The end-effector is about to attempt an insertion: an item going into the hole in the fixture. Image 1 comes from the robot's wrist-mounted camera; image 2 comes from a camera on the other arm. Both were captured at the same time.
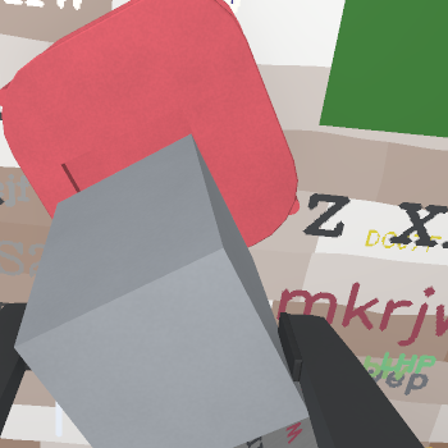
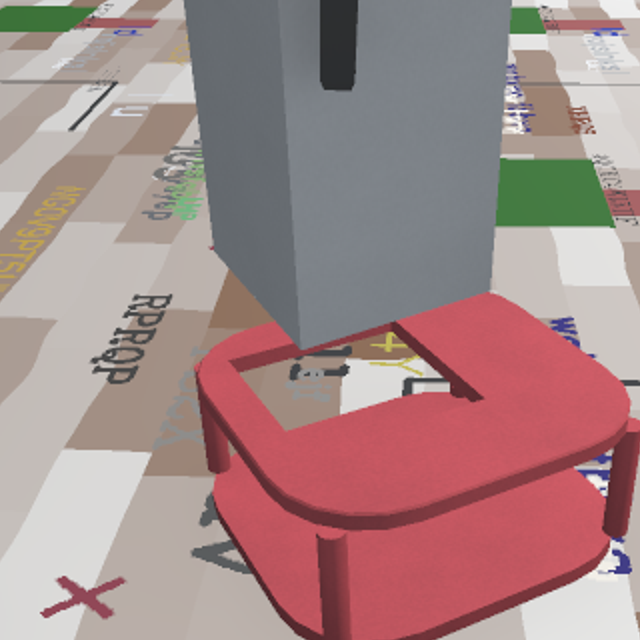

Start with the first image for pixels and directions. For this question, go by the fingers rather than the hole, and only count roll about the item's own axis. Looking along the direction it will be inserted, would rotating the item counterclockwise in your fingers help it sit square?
No
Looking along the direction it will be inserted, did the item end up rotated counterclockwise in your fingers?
Yes
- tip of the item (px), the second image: [348, 270]
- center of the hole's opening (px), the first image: [149, 195]
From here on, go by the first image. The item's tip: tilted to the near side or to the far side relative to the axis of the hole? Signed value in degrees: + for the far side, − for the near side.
1.2
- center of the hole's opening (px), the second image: [352, 379]
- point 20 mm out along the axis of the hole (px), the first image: [144, 223]
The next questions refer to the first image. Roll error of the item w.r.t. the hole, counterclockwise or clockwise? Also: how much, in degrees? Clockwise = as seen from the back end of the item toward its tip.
counterclockwise, 1.3 deg
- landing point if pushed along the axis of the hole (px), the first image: [163, 195]
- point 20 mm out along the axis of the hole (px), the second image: [349, 285]
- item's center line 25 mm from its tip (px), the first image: [161, 278]
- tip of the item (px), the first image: [158, 231]
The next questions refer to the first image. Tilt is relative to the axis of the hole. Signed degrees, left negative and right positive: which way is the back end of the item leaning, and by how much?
+4.8°
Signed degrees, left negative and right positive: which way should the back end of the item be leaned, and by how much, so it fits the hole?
-4.8°
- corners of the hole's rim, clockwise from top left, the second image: [228, 360], [391, 317], [485, 398], [305, 455]
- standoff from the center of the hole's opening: 25 mm
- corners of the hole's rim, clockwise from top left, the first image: [60, 164], [181, 106], [235, 224], [122, 271]
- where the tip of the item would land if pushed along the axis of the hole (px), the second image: [352, 389]
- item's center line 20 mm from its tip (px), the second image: [345, 164]
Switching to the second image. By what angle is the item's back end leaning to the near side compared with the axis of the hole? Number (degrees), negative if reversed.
5.0
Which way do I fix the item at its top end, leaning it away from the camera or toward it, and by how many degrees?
Away from the camera, 5.0°
